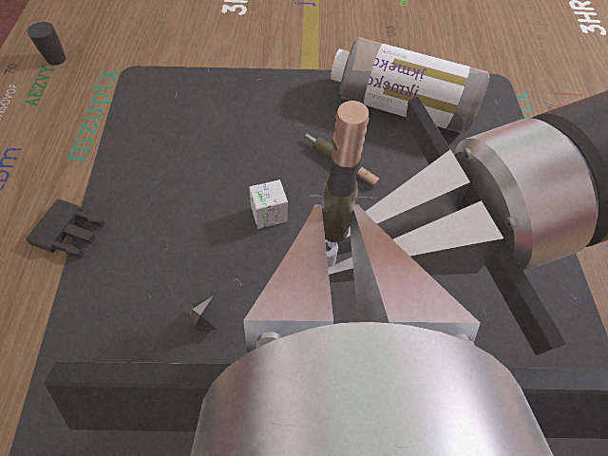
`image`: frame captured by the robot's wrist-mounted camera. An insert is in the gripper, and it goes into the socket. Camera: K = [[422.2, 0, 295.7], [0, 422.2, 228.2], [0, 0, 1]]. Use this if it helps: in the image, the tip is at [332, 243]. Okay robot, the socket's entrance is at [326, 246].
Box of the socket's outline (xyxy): [321, 242, 331, 251]
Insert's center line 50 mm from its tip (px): [344, 167]
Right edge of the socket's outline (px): [331, 247]
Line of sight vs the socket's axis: 26°
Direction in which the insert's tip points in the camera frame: [0.00, 0.47, 0.88]
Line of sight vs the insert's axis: 26°
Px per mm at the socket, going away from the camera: 2.2
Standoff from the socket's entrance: 5.6 mm
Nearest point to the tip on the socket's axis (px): [327, 240]
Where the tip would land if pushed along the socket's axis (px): [331, 249]
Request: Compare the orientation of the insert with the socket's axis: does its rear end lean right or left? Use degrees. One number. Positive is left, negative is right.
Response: -1
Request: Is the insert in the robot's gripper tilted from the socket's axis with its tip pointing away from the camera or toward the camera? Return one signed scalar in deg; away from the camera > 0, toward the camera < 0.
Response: 1
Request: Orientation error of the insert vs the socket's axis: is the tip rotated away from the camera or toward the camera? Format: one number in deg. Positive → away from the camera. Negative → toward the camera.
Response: 1
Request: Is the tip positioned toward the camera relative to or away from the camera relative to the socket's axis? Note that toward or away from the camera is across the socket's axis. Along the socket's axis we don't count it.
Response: Toward
